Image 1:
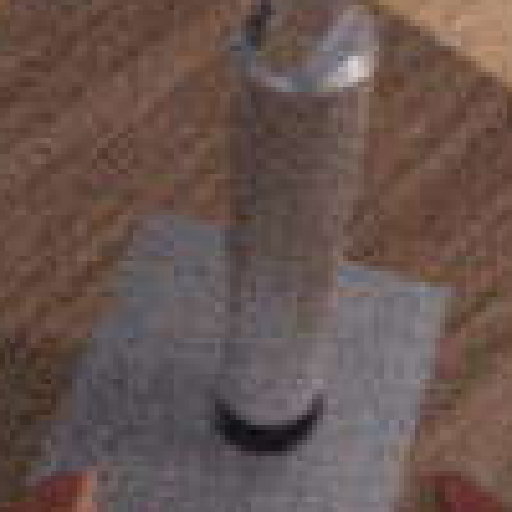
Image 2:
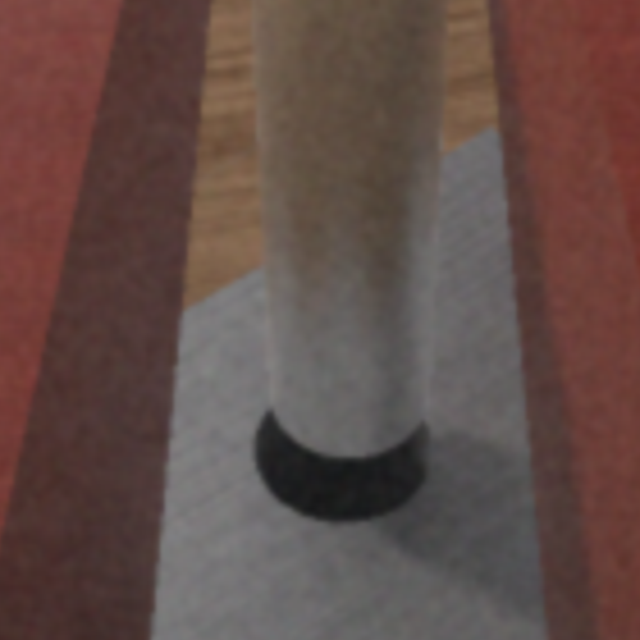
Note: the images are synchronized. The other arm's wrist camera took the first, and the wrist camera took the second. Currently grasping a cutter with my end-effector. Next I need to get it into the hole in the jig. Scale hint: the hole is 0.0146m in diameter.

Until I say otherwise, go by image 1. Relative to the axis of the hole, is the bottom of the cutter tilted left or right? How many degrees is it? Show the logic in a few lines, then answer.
Bottom at (267, 384)
50 mm back along its center line: (296, 116)
If it were straight, that would be at (293, 117)
The difference has a component of 2.8 px right
At about 11.0 px/mm, that's 2.8 / 11.0 = 0.3 mm
Its top leans asin(0.3 / 50) = 0° that way
So: 0°

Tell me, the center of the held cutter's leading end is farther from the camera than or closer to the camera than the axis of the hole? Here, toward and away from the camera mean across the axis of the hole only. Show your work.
Image 1: bottom at (267, 384), hole at (265, 404)
Image 2: bottom at (349, 399), hole at (343, 448)
Let g be the gap along the axis, d the offset away from image 1's camera, and s the offset to the right in image 1
s ≈ 0.1 mm
In image 1 it looks 2.5 mm out along the axis: 0.47 g + 0.88 d = 2.5
In image 2 it looks 4.1 mm out along the axis: 0.5 g - 0.66 d + 0.56 s = 4.1
Solving: g = 6.9 mm, d = -0.9 mm
So: closer
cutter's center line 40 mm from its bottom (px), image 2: (349, 96)
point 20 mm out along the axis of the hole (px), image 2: (343, 322)
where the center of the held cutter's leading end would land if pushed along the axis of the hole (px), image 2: (349, 441)
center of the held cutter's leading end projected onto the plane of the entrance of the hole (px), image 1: (265, 410)
